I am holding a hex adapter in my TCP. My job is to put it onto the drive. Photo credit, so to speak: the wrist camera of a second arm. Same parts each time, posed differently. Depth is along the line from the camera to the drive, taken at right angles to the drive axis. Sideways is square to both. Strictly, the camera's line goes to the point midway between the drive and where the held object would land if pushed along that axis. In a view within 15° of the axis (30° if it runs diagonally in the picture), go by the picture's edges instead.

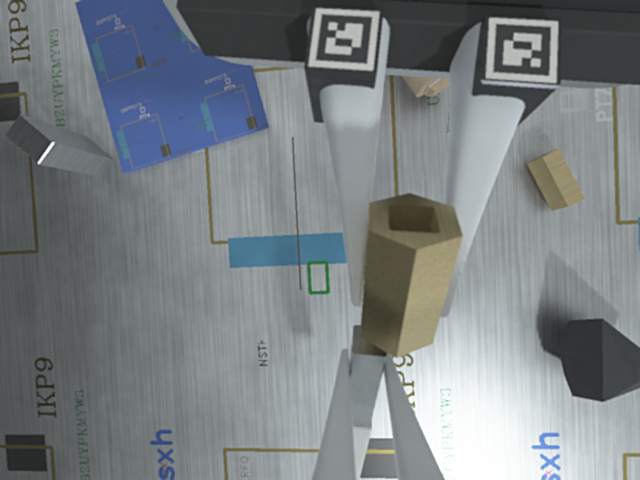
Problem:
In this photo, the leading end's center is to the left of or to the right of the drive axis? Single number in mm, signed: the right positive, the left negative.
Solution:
5.8

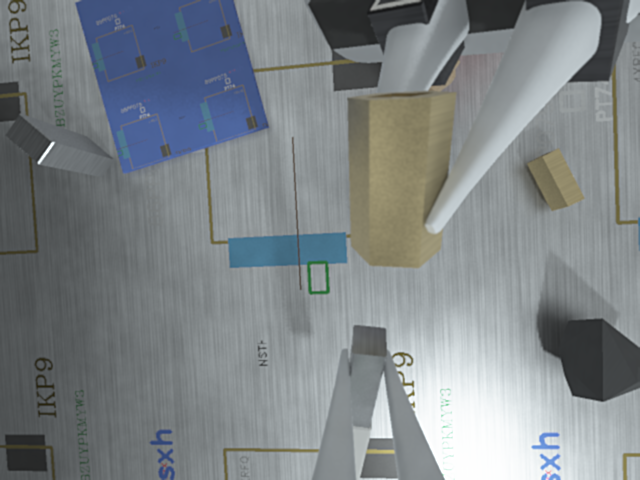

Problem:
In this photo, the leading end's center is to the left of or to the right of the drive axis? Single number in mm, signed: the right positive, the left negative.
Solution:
2.1

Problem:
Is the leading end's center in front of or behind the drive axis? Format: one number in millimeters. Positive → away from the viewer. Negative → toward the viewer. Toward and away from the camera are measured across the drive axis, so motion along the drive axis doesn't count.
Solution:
6.2

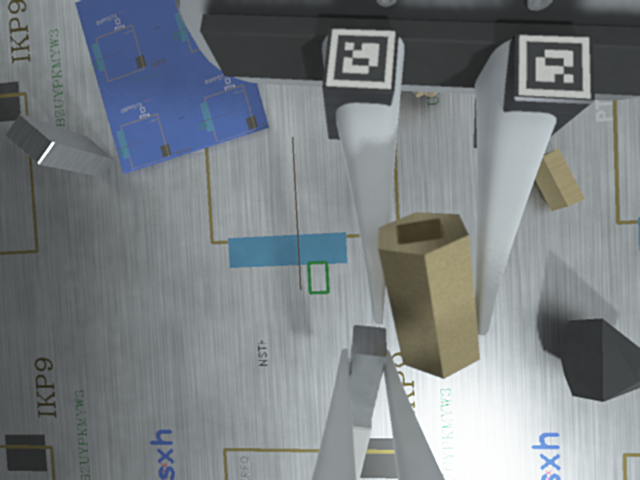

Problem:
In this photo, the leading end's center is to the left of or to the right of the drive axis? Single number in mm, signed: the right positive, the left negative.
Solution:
17.4

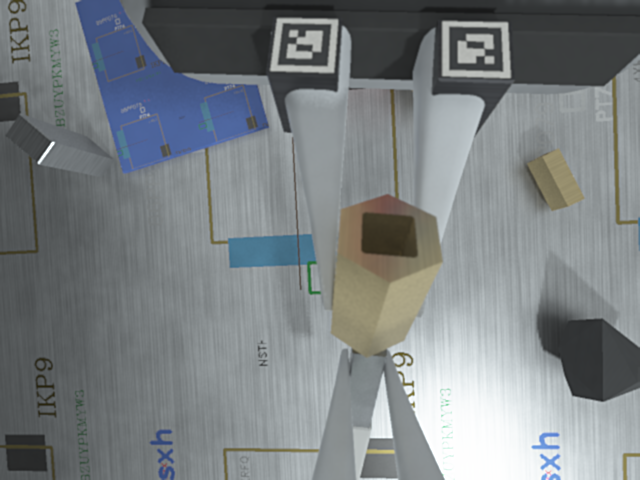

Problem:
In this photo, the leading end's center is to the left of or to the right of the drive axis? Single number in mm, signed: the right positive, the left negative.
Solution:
-1.5

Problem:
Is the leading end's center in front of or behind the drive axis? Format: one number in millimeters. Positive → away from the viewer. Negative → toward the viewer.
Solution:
-1.6

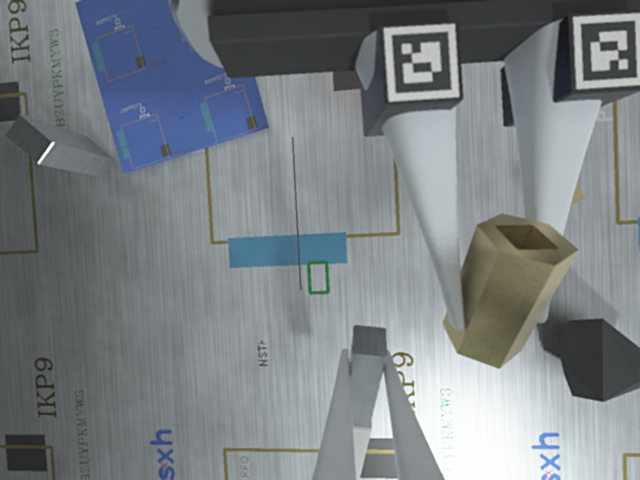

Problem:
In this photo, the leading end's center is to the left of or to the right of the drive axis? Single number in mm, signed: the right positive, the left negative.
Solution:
27.1

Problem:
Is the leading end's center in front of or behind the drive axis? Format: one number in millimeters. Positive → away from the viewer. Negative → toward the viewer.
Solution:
14.5

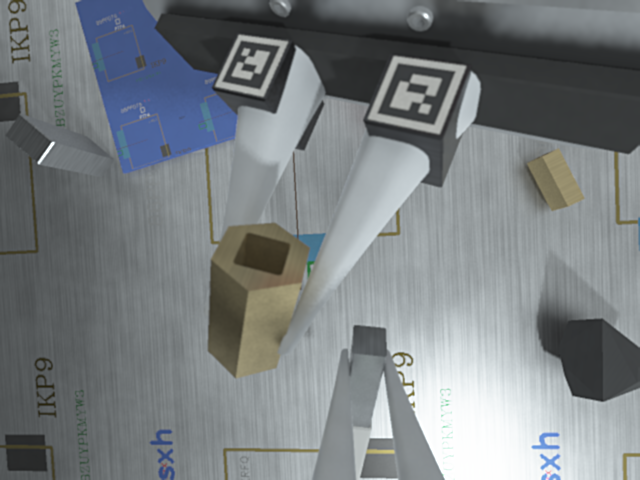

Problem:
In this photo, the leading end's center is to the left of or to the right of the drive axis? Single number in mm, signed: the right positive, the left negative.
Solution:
-33.2

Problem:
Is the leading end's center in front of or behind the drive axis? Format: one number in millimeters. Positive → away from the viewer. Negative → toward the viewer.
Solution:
-1.9

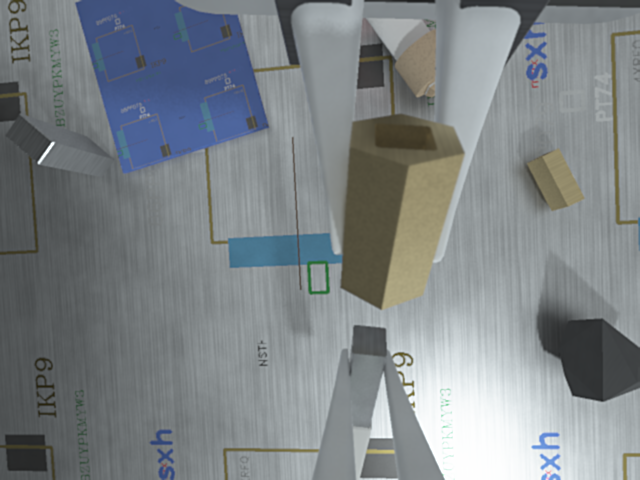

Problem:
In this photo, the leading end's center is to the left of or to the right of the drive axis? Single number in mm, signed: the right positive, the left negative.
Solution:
0.0

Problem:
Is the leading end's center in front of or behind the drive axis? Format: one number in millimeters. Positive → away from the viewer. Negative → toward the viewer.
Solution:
0.0
